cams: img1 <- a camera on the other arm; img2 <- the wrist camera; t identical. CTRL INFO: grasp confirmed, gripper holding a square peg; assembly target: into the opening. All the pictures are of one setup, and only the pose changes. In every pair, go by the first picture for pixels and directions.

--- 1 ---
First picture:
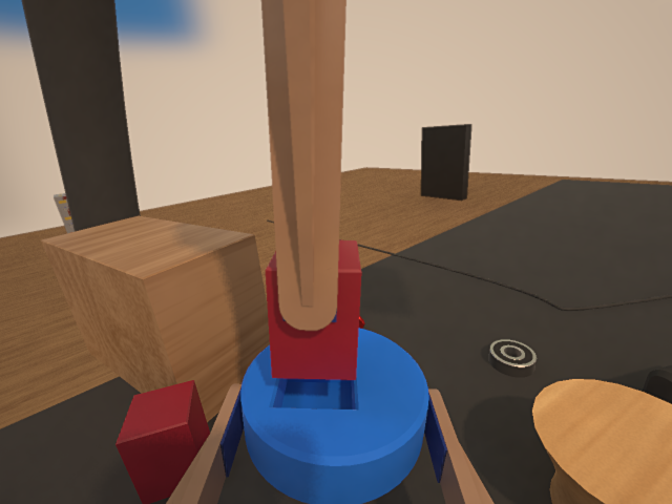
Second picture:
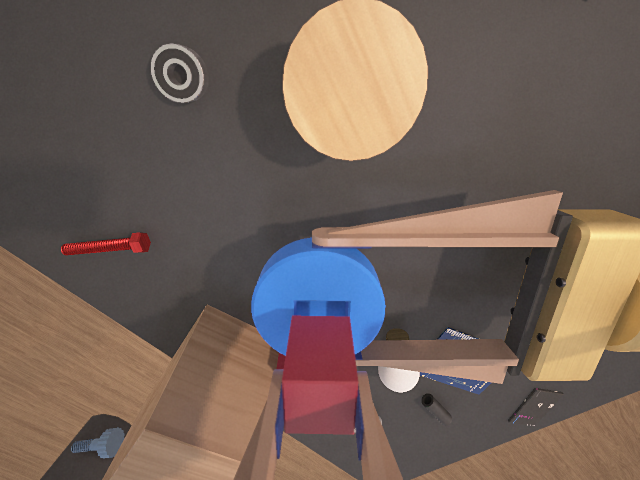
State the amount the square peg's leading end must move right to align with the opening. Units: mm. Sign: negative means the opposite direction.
0.0
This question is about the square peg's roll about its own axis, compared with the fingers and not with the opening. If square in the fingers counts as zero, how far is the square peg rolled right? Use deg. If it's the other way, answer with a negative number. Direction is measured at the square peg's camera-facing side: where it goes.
0.0
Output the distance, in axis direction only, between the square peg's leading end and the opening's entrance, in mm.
10.3

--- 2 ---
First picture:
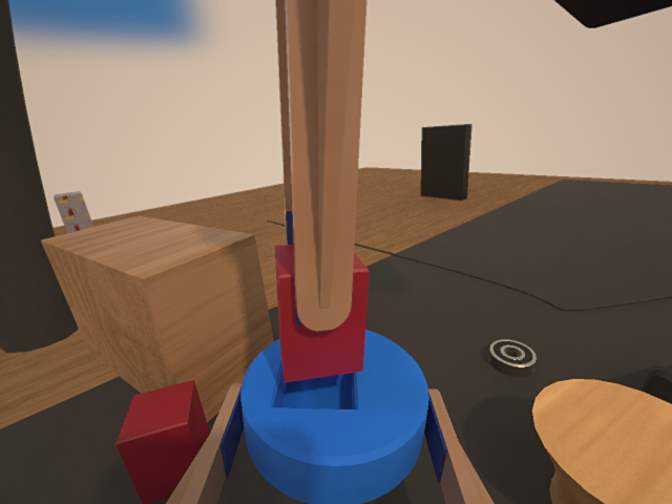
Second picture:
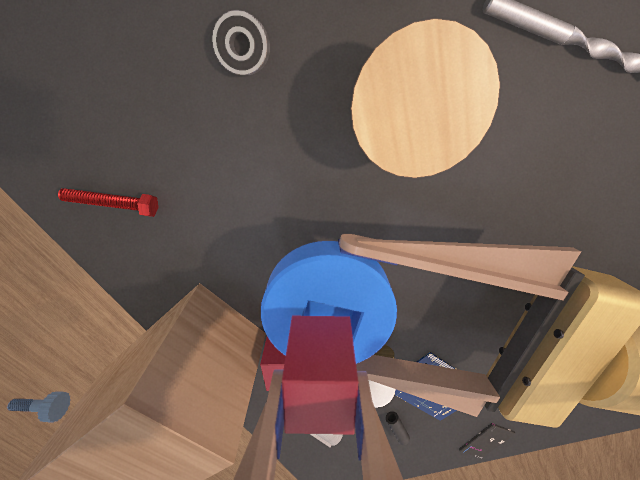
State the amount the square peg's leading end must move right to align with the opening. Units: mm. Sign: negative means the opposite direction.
-0.4
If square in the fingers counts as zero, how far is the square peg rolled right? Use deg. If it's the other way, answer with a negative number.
0.0
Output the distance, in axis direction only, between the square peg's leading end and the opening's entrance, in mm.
7.6
